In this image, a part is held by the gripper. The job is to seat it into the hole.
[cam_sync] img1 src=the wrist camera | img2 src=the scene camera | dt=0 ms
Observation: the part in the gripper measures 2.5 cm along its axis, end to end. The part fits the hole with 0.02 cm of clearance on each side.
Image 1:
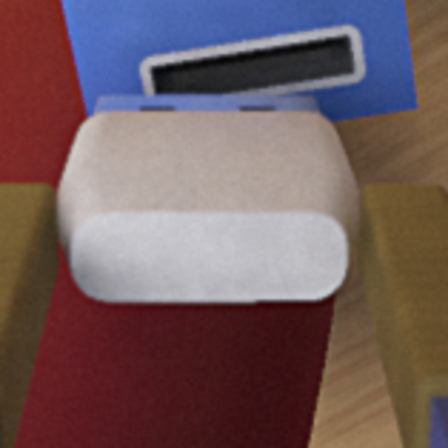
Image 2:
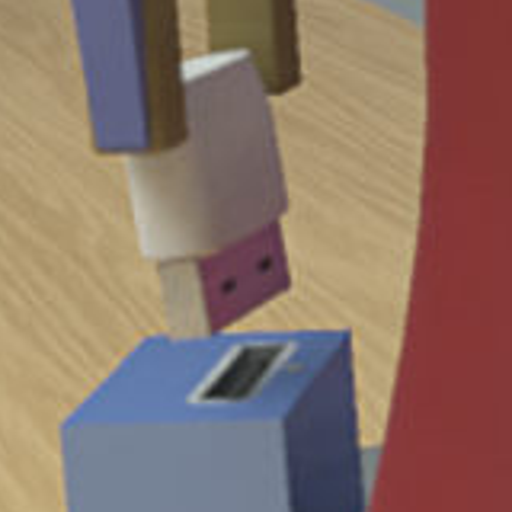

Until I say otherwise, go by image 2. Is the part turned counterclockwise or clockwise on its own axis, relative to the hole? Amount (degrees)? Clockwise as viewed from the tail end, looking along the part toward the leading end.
10° clockwise
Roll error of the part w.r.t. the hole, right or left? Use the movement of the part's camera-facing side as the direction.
Left
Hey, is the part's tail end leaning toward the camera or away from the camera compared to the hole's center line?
Away
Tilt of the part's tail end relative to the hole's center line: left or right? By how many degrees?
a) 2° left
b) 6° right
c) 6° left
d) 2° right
c
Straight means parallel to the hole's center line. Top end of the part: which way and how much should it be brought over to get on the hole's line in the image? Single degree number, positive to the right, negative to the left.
6°
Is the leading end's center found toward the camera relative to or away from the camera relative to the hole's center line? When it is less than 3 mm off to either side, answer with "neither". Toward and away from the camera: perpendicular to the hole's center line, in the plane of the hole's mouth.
Toward
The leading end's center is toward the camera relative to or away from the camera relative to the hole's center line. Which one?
Toward
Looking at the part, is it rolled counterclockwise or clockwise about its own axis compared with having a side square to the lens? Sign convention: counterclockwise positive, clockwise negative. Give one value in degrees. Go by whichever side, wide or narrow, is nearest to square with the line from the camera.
-24
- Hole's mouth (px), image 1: [252, 69]
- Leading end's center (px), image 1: [207, 115]
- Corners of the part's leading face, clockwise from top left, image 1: [98, 95], [315, 94], [314, 136], [99, 137]
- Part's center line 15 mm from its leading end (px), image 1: [208, 187]
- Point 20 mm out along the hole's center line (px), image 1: [264, 173]
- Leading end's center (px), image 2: [233, 314]
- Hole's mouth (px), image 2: [243, 372]
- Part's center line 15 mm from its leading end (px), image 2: [206, 170]
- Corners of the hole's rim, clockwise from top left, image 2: [244, 345], [289, 344], [243, 399], [196, 401]
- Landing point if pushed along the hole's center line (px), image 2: [239, 384]
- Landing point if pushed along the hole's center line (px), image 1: [207, 82]
